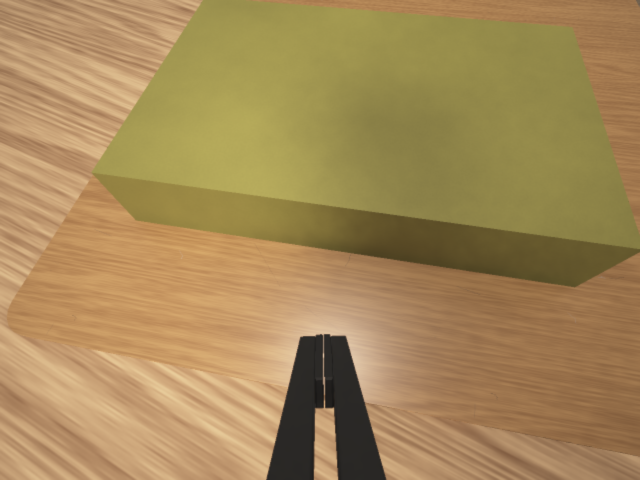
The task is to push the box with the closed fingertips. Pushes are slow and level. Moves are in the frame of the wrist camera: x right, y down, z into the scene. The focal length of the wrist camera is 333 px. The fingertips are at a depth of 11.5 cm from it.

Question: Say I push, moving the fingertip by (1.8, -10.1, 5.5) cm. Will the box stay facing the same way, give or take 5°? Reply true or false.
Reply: true
